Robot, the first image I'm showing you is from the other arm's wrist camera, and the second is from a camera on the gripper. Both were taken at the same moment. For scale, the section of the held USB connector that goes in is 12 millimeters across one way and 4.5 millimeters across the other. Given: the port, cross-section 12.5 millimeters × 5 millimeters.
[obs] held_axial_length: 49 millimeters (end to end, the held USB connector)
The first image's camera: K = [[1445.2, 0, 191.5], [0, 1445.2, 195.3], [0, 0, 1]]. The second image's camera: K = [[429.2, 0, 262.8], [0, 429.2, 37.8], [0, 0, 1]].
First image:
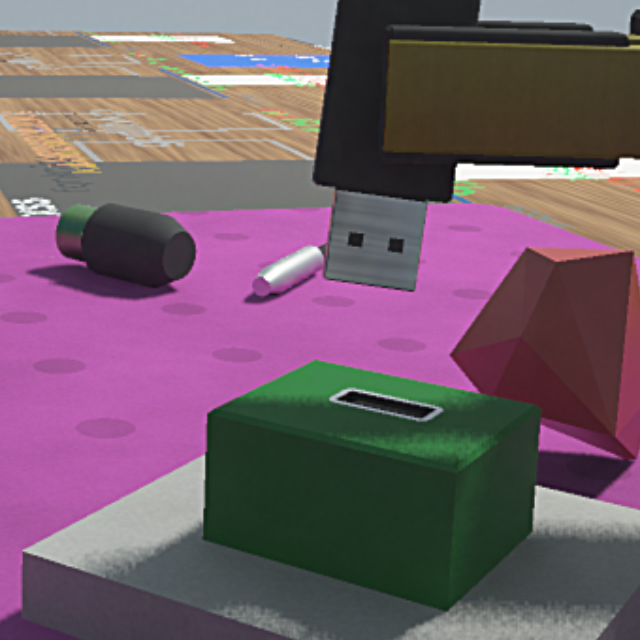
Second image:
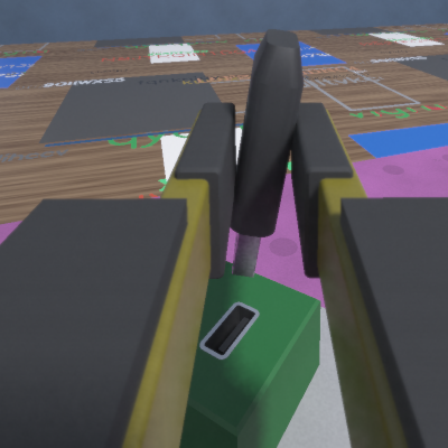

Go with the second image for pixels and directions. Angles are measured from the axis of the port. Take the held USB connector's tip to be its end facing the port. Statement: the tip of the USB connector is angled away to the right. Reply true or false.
false
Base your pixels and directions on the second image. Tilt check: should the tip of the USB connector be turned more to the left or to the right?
right
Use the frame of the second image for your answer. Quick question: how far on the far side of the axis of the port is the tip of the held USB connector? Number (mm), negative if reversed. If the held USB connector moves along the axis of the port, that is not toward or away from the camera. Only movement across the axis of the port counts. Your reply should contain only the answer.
2.7
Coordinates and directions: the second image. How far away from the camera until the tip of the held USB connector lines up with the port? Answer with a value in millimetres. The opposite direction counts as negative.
-2.7
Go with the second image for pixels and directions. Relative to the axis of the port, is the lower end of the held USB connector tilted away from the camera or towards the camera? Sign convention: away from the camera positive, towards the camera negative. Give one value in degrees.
7
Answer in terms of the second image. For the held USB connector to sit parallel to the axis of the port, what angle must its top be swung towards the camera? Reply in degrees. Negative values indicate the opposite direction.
-7
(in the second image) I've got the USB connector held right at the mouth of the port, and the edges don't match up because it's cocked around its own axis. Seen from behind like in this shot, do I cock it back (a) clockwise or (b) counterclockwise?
a
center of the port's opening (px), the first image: (385, 404)
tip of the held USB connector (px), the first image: (367, 284)
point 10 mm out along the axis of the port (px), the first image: (389, 331)
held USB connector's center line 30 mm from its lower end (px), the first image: (400, 58)
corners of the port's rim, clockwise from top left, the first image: (334, 400), (351, 390), (437, 409), (421, 419)
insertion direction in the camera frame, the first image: [-0.03, 0.98, 0.18]
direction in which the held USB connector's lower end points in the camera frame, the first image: [-0.14, 0.99, 0.02]
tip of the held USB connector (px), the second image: (244, 254)
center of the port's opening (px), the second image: (230, 328)
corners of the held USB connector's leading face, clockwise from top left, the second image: (235, 233), (255, 236), (253, 278), (231, 275)
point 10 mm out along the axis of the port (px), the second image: (229, 286)
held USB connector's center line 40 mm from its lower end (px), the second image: (274, 82)
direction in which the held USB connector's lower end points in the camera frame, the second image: [-0.16, 0.95, 0.26]
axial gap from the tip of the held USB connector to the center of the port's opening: 15.4 mm
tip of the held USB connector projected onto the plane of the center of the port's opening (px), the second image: (245, 317)
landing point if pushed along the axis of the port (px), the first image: (361, 396)
